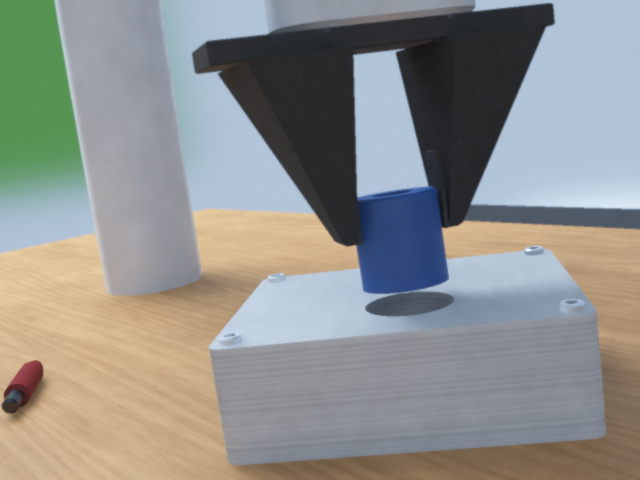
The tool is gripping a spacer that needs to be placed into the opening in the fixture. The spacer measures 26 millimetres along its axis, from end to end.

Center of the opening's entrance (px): (409, 303)
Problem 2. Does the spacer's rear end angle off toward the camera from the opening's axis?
No
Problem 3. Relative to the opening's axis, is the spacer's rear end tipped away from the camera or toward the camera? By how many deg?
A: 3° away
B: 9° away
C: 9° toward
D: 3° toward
A
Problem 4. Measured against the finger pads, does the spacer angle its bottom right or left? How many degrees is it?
0°
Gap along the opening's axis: 5.4 mm
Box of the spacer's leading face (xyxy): [363, 274, 448, 293]
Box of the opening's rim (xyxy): [365, 291, 453, 316]
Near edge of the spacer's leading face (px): (406, 291)
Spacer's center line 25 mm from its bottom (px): (392, 196)
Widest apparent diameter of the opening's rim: 89 px
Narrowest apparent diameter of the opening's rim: 23 px
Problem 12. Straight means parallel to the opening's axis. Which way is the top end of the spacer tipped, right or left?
It's tipped left.
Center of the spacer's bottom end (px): (405, 283)
